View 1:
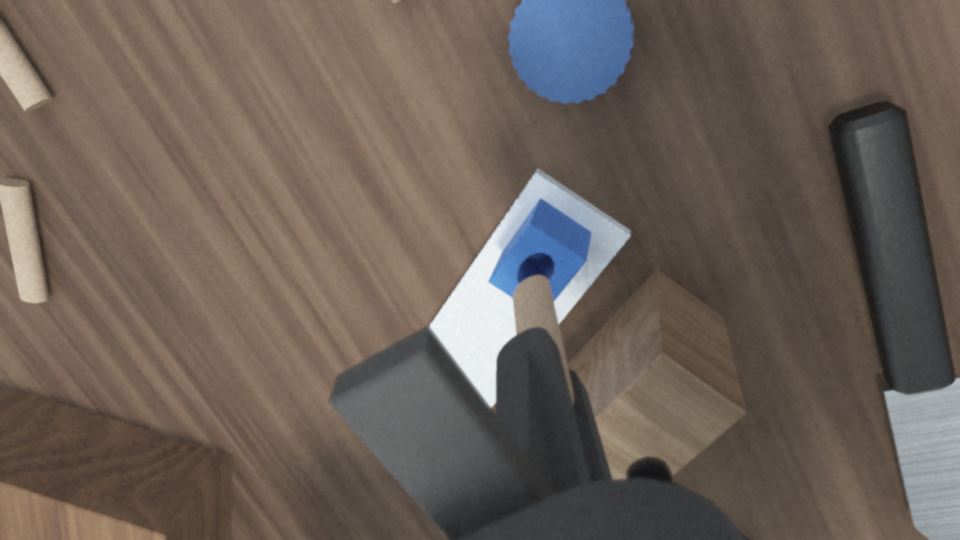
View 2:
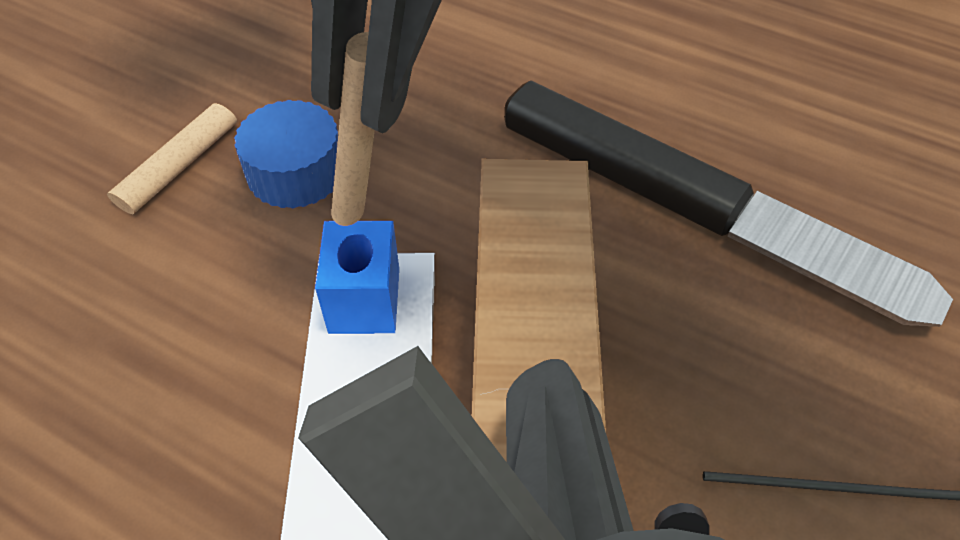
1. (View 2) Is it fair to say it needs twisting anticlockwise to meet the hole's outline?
Yes

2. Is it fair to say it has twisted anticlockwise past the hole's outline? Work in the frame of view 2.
No

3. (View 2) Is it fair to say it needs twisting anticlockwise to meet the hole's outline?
Yes

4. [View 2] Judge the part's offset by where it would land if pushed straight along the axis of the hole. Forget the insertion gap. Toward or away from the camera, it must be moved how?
Toward the camera

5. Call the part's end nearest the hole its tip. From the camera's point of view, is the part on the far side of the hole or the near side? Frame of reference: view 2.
The far side

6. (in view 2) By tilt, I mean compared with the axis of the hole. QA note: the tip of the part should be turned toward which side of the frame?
Right

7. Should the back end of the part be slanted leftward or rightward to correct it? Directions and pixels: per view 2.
It should be slanted leftward.

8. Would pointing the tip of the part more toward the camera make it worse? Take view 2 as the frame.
Yes

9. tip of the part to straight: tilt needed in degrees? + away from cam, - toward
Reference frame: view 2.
+2.4°

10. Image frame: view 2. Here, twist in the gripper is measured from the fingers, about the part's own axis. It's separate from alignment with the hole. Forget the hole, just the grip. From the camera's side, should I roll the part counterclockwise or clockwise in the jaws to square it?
clockwise
